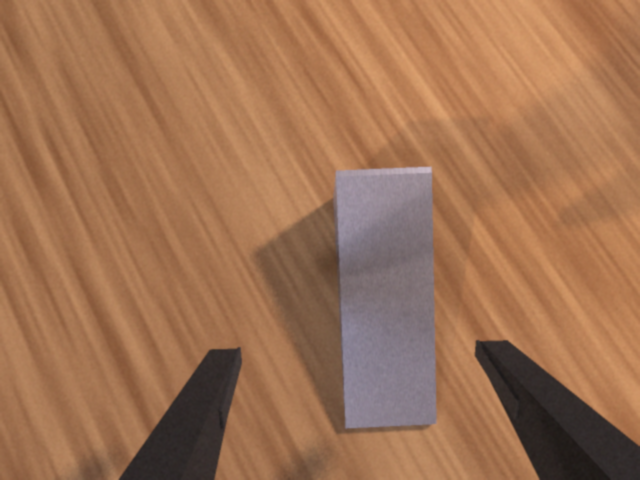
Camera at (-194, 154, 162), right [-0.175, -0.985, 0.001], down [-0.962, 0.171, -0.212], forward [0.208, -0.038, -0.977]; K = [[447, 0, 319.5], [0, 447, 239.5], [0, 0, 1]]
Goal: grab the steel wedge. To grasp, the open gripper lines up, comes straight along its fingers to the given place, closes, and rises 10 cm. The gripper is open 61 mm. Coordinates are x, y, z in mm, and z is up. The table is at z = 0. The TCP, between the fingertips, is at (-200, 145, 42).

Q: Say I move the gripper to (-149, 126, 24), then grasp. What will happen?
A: It's held firmly, and lifts cleanly.
